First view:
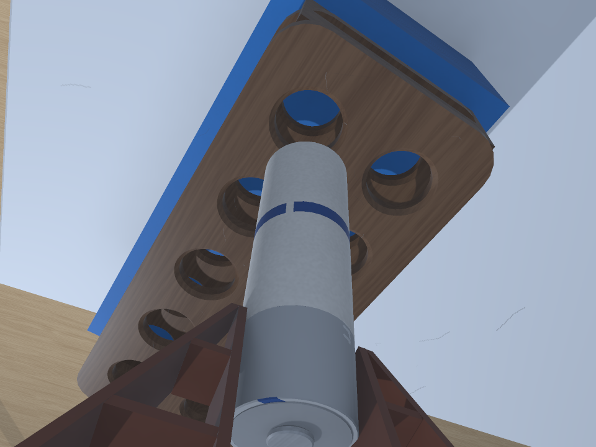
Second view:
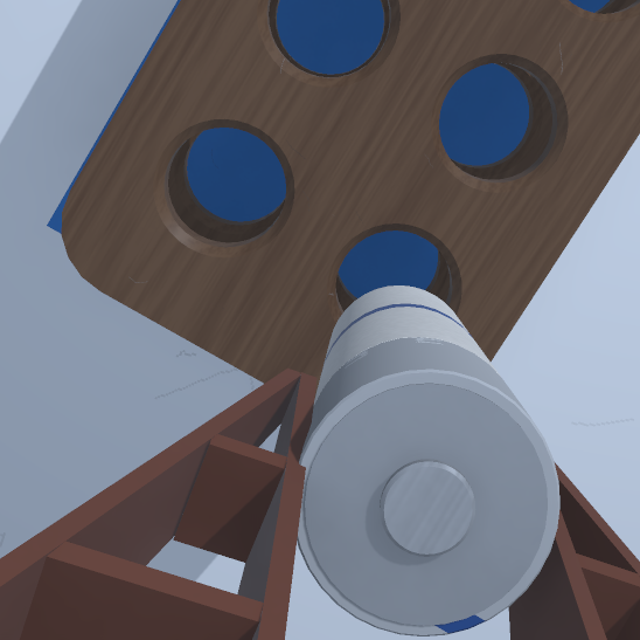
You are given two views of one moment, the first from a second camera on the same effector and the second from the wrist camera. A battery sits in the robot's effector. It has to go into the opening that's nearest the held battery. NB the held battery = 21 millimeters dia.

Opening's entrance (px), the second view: [394, 290]
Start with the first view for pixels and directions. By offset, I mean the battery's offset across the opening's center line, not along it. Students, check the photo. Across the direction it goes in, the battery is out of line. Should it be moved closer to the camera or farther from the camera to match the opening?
Farther
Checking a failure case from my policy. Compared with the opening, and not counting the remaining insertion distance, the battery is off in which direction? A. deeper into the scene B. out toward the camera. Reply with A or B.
B
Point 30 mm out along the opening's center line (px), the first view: [301, 165]
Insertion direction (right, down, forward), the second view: [-0.07, -0.17, 0.98]
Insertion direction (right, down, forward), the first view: [0.07, -0.52, 0.85]
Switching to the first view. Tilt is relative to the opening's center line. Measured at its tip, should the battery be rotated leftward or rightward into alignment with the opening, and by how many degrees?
Rightward, 3°
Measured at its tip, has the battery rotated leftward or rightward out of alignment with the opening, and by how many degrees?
Leftward, 3°
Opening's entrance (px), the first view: [308, 125]
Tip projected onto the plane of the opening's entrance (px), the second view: [386, 293]
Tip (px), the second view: [398, 355]
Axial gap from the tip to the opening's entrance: 37 mm
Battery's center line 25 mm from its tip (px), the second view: [404, 388]
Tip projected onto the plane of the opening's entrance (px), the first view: [313, 124]
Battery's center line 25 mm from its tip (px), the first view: [302, 240]
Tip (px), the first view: [305, 175]
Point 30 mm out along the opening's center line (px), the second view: [405, 337]
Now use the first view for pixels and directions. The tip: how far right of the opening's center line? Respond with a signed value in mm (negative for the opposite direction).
1
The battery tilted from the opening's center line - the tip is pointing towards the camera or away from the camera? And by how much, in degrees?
8 degrees towards
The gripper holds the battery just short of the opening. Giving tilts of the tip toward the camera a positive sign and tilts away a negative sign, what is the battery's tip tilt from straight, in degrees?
+8°
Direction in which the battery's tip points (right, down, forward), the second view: [-0.05, -0.03, 1.00]
